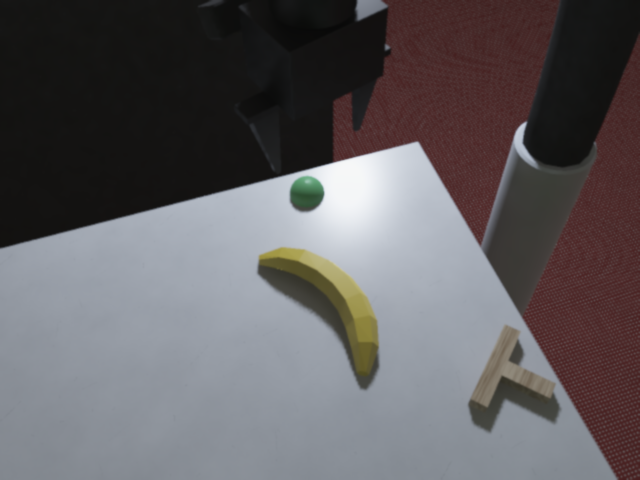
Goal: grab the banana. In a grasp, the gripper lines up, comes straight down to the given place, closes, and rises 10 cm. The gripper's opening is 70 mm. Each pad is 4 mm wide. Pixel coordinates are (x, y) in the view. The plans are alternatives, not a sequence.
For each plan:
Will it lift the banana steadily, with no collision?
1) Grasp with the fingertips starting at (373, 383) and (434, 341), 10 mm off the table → No.
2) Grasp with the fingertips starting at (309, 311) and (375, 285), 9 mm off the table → Yes.
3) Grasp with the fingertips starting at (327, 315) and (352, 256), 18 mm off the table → No.
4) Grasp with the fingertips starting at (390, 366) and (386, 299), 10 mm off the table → No.
